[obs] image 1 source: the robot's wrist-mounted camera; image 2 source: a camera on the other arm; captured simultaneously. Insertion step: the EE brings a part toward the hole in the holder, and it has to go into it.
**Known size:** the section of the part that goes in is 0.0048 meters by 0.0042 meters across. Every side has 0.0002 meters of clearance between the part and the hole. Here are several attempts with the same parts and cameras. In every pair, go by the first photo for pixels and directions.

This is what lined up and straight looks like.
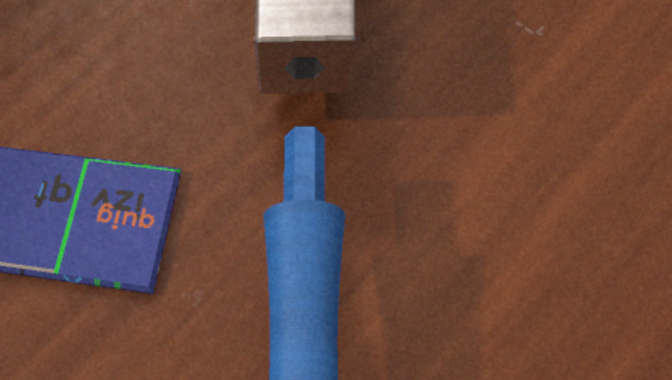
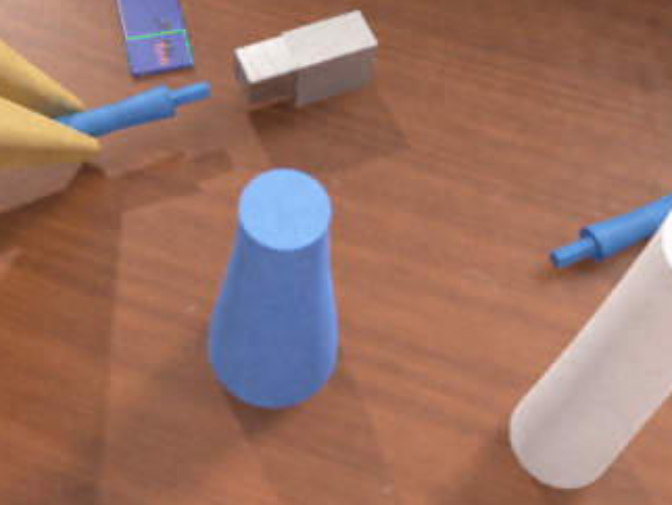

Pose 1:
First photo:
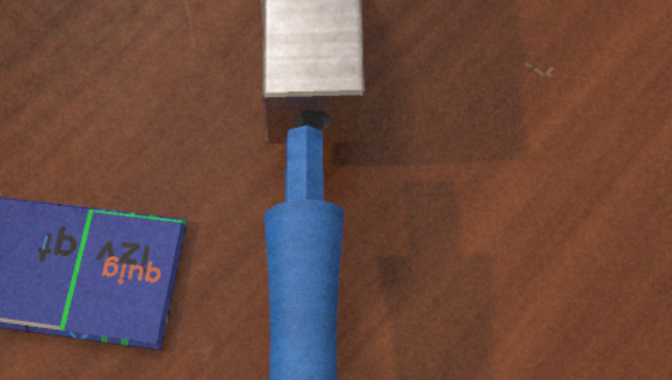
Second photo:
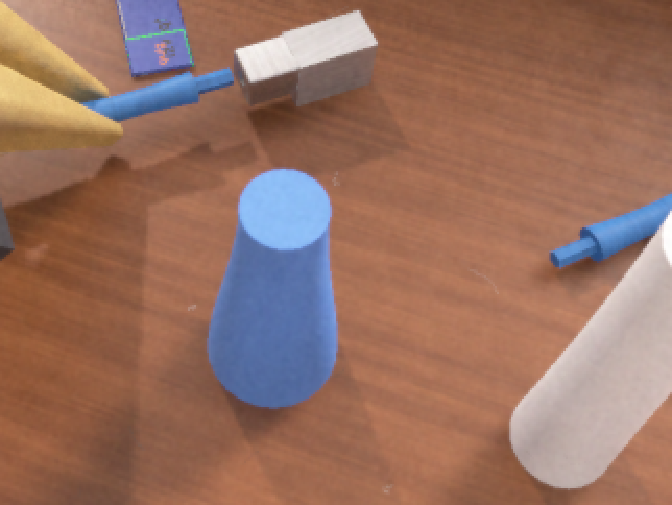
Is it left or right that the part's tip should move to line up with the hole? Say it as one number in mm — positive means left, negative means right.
-1.1
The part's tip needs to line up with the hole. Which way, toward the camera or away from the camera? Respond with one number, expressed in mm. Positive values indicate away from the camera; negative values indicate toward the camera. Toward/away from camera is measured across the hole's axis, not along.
0.8
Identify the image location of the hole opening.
(312, 120)

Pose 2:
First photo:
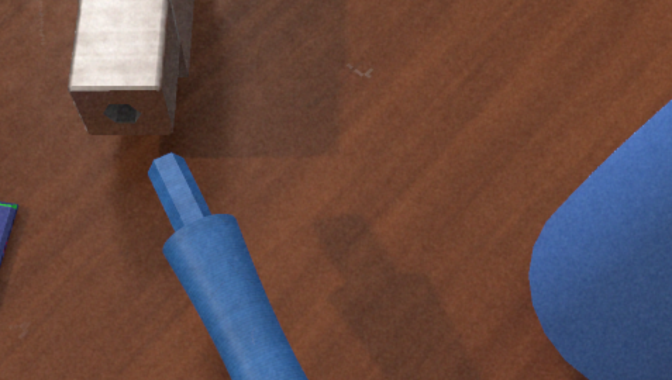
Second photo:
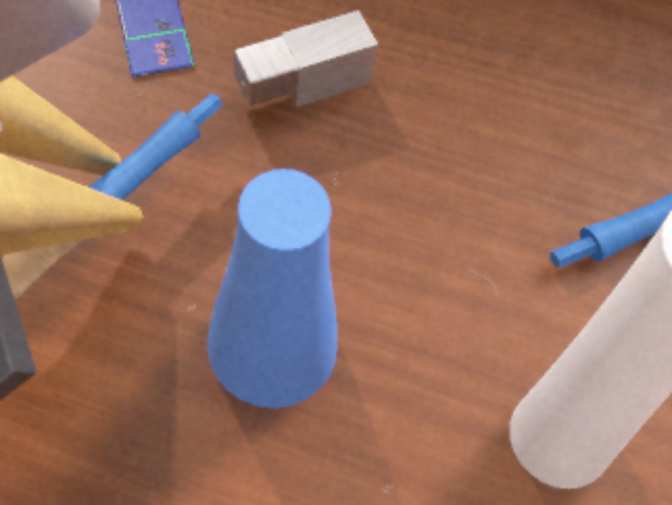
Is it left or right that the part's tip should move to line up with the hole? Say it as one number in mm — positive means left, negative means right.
6.0
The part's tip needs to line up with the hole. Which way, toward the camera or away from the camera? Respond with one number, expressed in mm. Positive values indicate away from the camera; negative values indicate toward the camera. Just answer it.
5.8
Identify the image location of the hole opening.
(122, 113)

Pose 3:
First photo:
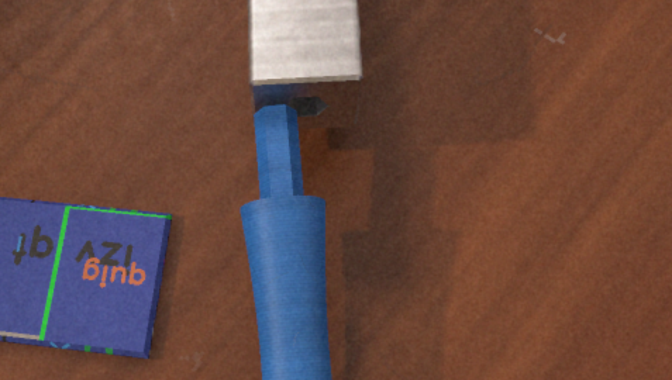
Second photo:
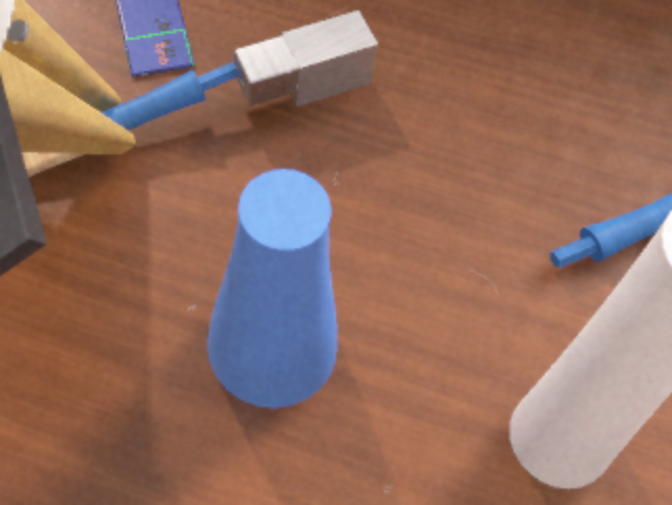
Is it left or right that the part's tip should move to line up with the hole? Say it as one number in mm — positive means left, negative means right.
-3.4
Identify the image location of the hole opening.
(305, 106)

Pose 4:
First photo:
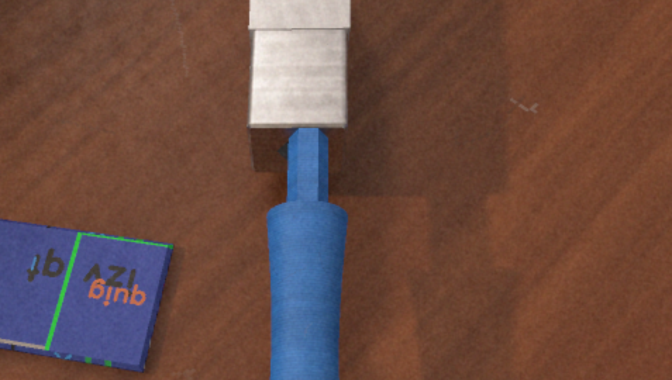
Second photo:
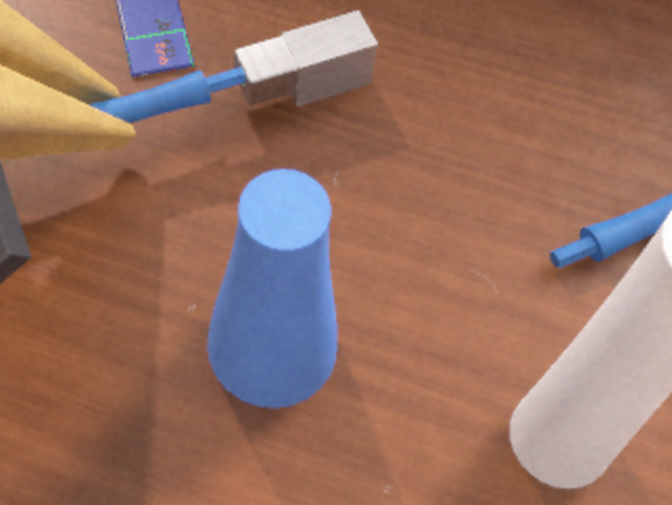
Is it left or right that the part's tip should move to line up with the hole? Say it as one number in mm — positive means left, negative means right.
1.3
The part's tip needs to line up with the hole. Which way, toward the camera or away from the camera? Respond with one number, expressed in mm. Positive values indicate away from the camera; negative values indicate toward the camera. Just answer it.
3.5
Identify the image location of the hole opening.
(297, 151)

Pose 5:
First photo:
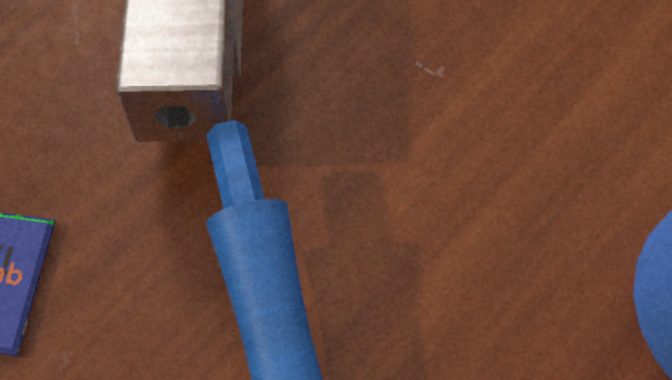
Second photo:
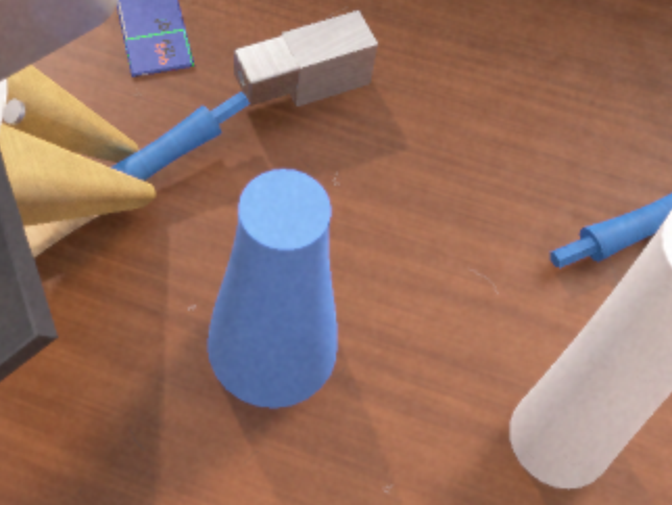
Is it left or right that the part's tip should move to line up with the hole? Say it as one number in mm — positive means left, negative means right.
6.0
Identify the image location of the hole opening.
(175, 117)
